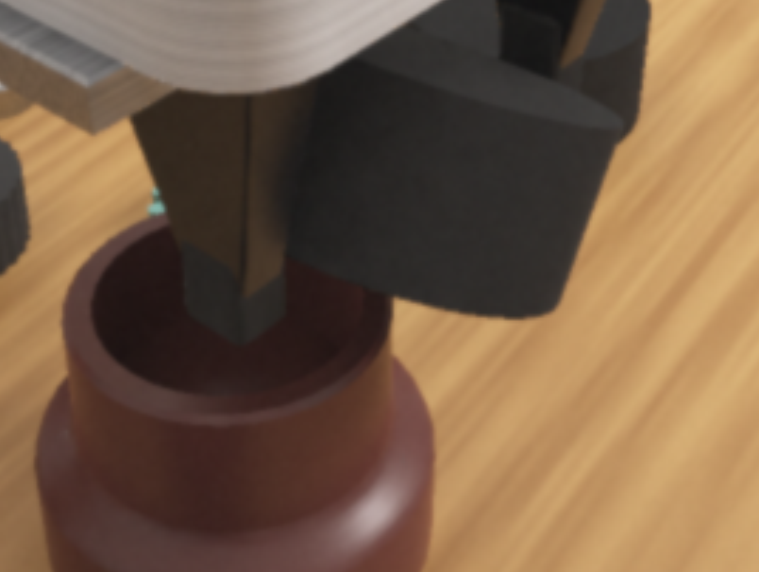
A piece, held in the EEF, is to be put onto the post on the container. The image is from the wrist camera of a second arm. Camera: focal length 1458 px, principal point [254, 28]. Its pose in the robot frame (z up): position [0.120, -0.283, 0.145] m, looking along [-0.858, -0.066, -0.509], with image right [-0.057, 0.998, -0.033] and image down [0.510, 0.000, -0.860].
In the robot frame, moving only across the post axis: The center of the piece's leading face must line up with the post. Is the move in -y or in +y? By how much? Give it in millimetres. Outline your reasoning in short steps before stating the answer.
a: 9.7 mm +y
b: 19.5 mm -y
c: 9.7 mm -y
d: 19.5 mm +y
Move right ≈ -19.4 mm, along [-0.05, 1.00, 0.00]
Move away from the camera ≈ 2.3 mm, along [-1.00, -0.05, 0.00]
y: -19.4 × 1.0 + 2.3 × -0.05 = -19.5 mm
=> b
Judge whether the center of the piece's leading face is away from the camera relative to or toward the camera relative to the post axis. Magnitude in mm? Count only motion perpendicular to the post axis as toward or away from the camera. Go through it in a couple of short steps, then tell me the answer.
Lower end at [373, 234], post at [227, 297]
Gap along the axis ≈ 12.2 mm
Pushed straight on, it lands at [372, 306]
Its miss has a component of 11.4 px toward the camera
Scale that way ≈ 5.01 px/mm
Offset = 11.4 / 5.01 = 2.3 mm
=> Toward, 2.3 mm
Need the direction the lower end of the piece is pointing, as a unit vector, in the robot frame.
[0.38, -0.31, -0.87]
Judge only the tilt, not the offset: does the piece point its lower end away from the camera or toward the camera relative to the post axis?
Toward
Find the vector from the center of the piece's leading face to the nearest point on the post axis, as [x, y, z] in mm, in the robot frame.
[-1.4, -19.5, 0.0]
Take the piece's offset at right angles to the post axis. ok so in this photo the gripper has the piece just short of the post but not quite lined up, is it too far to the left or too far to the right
too far to the right
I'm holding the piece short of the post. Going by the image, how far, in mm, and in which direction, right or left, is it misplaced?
19.4 mm, right
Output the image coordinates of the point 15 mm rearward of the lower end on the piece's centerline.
[409, 125]
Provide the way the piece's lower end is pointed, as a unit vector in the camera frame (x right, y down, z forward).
[-0.30, 0.94, 0.14]
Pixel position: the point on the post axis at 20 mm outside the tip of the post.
[220, 177]
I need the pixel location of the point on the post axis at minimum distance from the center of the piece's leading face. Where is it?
[223, 226]
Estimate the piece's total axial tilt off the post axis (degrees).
29 degrees
